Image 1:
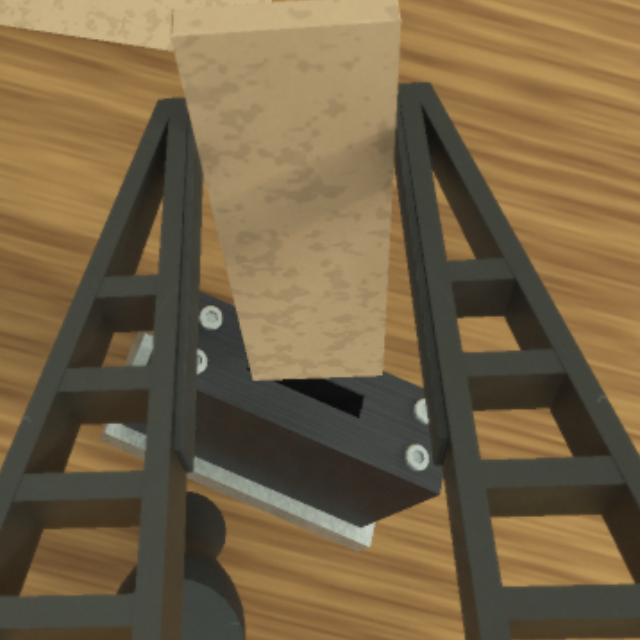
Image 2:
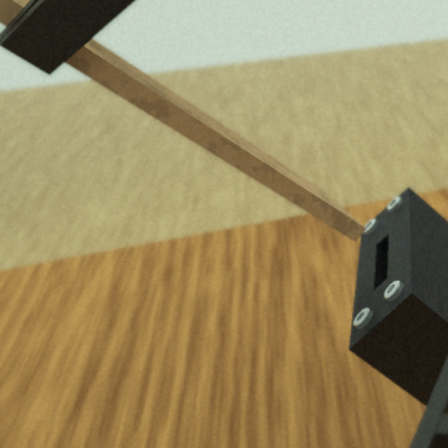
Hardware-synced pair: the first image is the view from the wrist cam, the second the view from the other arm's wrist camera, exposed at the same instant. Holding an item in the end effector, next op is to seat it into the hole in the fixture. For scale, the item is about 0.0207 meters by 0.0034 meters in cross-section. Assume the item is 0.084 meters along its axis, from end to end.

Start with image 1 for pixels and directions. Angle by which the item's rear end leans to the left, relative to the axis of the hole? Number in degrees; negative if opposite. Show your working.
Tip at [317, 368]
50 mm back along its center line: [301, 206]
If it were straight, that would be at [456, 243]
The difference has a component of 141.1 px to the left
At about 7.93 px/mm, that's 141.1 / 7.93 = 17.8 mm
Its rear end leans asin(17.8 / 50) = 21° that way, so its tip points to the right
Final answer: 21
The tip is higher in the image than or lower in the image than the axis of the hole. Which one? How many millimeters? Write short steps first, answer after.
Tip at [317, 368], hole at [306, 382]
Gap along the axis ≈ 14.4 mm
Pushed straight in, it lands at [289, 392]
Its miss has a component of 11.0 px toward the bottom of the picture
Scale that way ≈ 5.85 px/mm
Offset = 11.0 / 5.85 = 1.9 mm
Final answer: 1.9 mm lower
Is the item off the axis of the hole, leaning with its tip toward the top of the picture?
No
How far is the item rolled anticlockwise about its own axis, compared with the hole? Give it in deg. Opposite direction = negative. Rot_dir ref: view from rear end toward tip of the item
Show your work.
Across its tip, its midline runs from [253, 370] to [381, 365]
Matched to the hole, that would run from [256, 351] to [380, 385]
So it's rolled about 18° anticlockwise
Final answer: 18
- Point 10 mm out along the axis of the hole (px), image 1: [325, 365]
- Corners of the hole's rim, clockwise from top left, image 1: [254, 348], [364, 396], [359, 417], [247, 369]
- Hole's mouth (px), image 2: [381, 260]
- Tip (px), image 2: [339, 215]
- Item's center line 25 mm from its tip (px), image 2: [243, 153]
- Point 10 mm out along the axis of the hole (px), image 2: [346, 232]
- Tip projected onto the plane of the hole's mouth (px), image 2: [390, 257]
